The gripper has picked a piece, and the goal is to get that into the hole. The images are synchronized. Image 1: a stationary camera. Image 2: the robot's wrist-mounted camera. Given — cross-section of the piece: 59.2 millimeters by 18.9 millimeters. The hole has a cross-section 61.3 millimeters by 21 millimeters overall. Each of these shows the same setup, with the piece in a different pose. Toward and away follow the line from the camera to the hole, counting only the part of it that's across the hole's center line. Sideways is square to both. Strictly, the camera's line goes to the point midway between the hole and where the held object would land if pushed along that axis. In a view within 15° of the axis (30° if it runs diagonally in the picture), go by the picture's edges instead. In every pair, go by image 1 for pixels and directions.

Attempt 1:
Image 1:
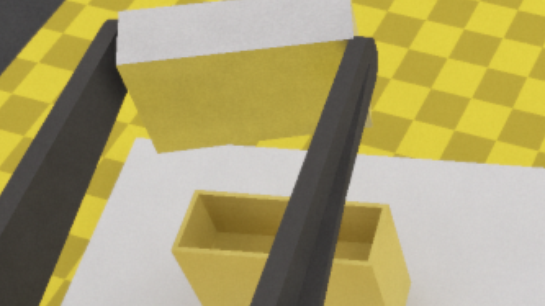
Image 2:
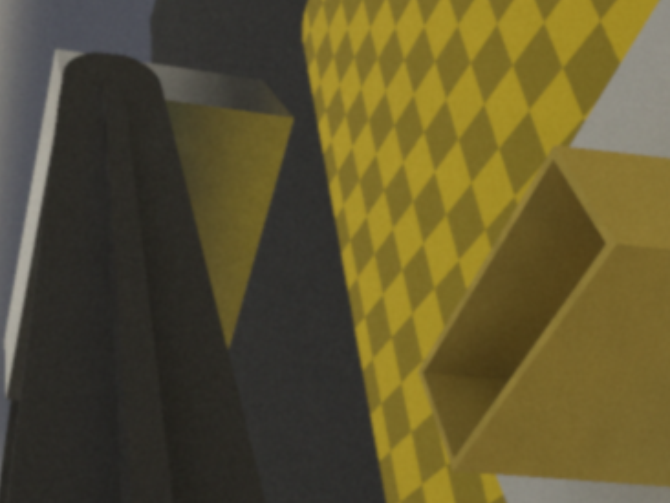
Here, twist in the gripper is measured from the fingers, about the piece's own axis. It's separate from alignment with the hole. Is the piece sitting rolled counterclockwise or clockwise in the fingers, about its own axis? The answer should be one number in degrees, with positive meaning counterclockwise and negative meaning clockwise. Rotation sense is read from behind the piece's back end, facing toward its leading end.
17

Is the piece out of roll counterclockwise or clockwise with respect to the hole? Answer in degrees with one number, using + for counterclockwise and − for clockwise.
17

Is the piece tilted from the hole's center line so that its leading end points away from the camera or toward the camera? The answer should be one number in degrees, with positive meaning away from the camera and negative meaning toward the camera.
2
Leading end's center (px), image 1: (265, 114)

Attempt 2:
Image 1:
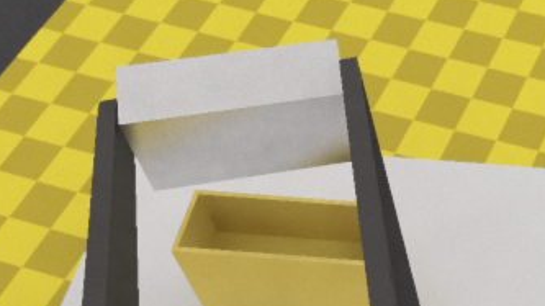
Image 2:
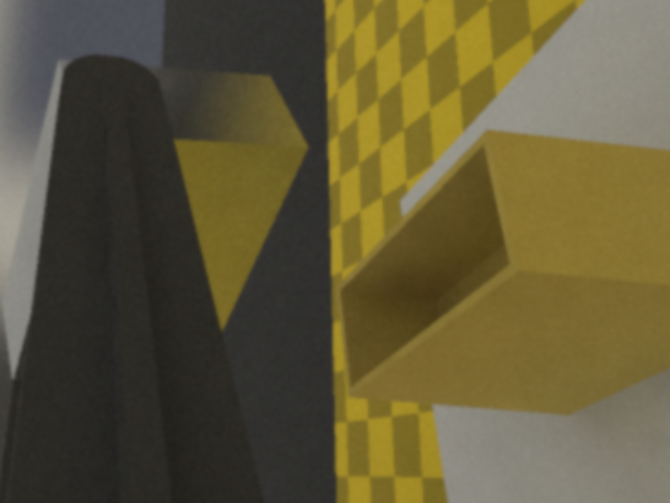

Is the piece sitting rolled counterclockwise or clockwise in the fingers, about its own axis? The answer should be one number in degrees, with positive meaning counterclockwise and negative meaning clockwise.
0

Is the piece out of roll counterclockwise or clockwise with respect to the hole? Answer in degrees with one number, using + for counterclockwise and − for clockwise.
19

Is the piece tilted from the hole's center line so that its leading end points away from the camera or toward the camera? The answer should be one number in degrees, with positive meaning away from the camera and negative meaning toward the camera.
10

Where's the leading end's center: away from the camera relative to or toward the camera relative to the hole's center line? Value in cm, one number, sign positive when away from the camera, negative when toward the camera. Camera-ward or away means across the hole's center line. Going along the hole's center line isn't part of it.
0.64
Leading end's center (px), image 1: (255, 149)
